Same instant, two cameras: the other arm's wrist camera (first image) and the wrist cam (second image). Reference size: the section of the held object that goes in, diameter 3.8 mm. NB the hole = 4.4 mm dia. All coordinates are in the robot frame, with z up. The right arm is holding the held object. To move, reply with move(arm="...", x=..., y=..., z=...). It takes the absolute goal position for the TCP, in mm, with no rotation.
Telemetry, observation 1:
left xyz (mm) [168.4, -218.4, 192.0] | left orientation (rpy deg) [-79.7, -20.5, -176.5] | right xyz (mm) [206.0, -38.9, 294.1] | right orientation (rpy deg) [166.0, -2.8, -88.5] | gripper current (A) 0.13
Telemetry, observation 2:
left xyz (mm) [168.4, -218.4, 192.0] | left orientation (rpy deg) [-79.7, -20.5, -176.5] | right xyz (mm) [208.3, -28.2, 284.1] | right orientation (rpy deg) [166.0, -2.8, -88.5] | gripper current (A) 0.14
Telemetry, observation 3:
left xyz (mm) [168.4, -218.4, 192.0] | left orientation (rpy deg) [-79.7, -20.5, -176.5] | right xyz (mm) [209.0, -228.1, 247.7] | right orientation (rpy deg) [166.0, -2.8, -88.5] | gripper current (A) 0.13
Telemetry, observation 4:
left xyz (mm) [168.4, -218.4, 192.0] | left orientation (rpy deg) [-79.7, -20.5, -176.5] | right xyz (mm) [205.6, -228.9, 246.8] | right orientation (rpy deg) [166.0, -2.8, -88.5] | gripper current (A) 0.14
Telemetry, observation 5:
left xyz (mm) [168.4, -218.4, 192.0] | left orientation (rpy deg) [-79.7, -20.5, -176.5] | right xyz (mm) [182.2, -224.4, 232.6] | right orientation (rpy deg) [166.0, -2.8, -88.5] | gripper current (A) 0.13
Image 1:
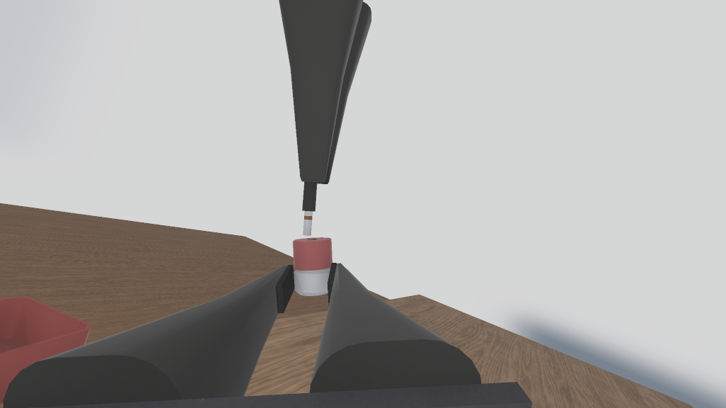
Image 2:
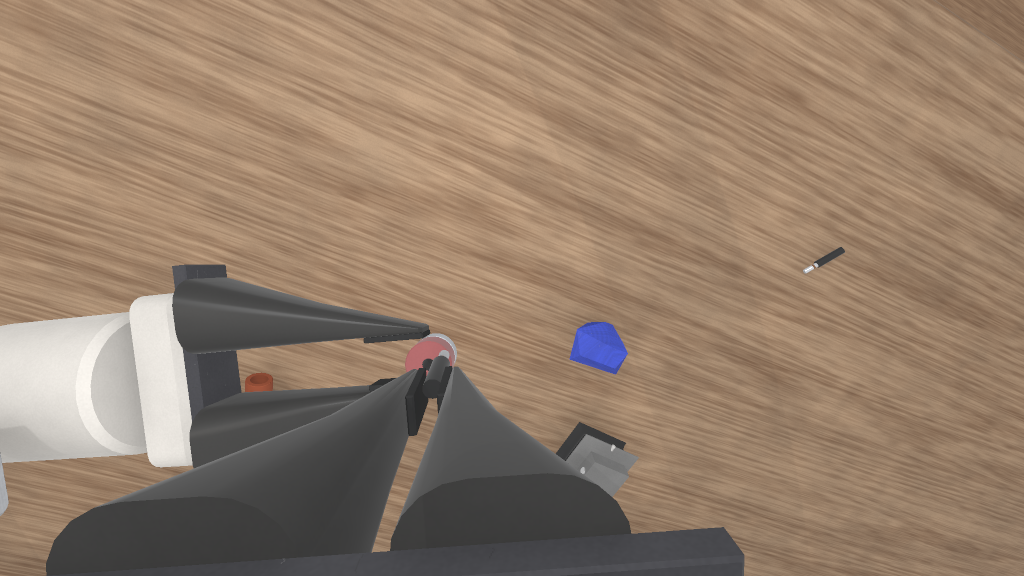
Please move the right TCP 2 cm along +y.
move(arm="right", x=182.2, y=-204.4, z=232.6)
